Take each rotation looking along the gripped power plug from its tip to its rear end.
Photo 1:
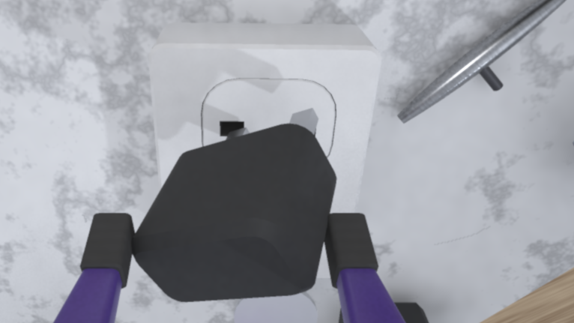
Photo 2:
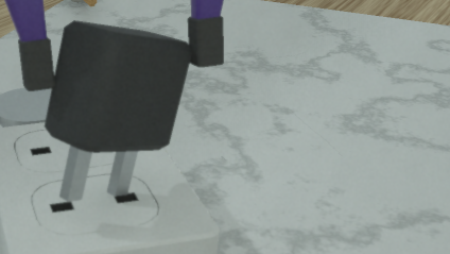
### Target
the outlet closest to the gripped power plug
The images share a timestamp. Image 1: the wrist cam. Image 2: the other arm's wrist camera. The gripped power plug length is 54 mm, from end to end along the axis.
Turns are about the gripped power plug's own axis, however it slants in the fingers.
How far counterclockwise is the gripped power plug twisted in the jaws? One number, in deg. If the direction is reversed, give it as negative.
-31
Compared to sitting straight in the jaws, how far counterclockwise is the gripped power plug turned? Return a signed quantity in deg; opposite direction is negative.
-31
